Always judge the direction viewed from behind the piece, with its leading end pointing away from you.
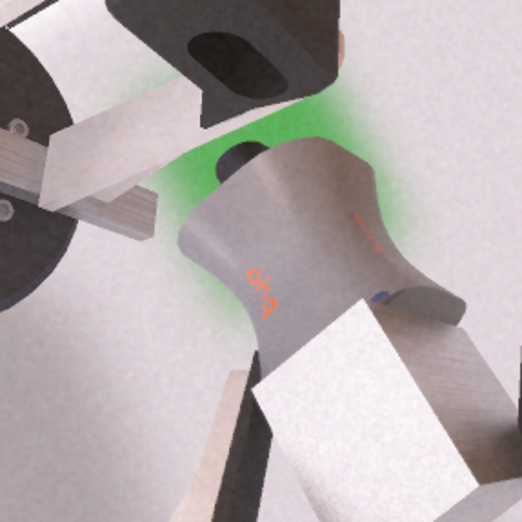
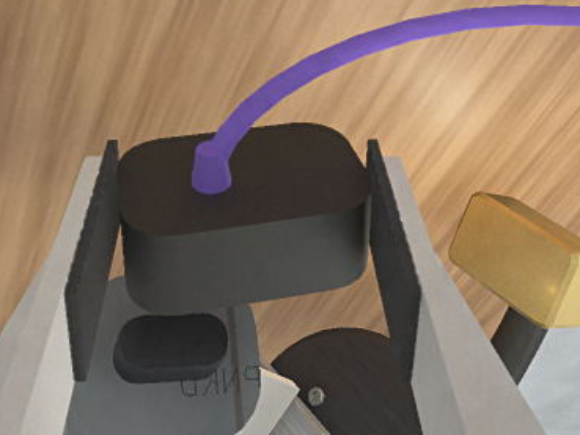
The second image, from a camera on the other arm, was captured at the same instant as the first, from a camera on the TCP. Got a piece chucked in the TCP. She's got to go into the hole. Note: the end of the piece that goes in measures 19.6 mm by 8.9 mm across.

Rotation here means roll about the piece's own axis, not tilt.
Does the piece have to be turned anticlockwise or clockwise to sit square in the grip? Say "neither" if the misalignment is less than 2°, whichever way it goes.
Clockwise
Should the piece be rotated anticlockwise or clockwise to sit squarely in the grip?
Clockwise
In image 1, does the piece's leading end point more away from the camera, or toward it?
Away
